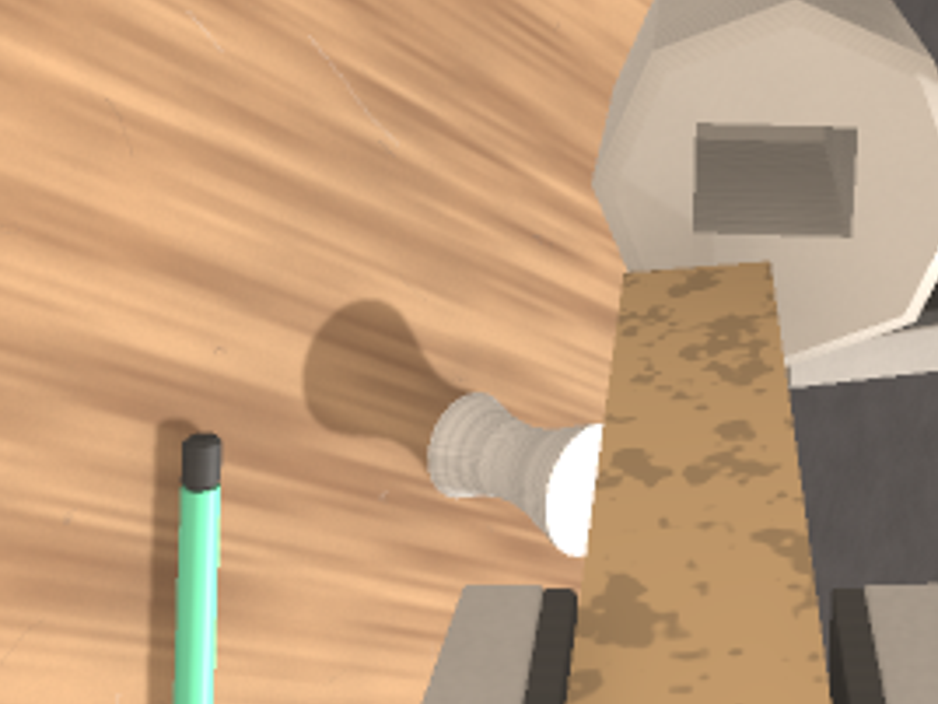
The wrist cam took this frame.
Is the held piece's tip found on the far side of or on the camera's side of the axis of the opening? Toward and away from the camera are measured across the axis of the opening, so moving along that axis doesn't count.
far side
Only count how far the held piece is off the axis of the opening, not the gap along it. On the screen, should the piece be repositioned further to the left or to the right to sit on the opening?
It should be repositioned further to the right.
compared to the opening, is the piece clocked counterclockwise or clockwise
counterclockwise
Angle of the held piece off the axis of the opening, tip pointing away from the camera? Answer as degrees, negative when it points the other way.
0
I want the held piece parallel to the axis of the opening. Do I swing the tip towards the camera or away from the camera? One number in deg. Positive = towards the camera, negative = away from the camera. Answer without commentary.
0
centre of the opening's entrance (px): (774, 180)
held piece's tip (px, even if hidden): (701, 311)
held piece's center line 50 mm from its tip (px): (703, 599)
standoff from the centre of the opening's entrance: 0.4 mm
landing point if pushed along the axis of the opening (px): (701, 310)
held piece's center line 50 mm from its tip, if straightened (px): (703, 599)
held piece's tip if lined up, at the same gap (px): (774, 182)
